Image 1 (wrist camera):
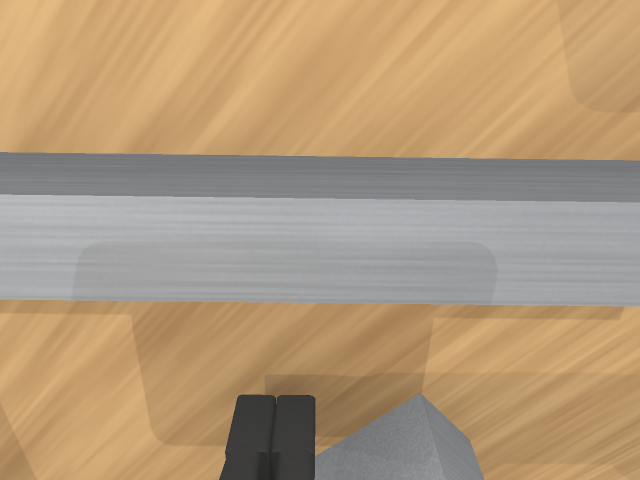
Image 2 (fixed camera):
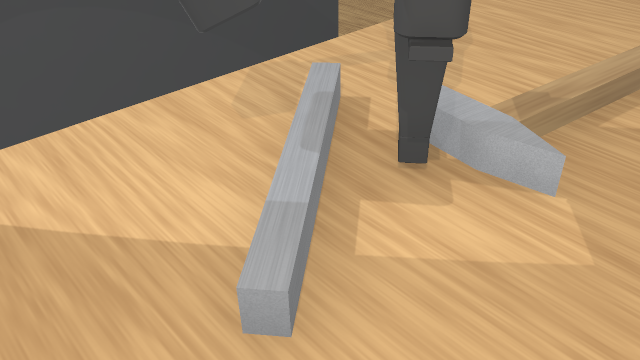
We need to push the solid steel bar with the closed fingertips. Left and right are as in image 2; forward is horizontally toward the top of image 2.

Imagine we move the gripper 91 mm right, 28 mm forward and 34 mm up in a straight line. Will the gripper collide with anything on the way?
Yes
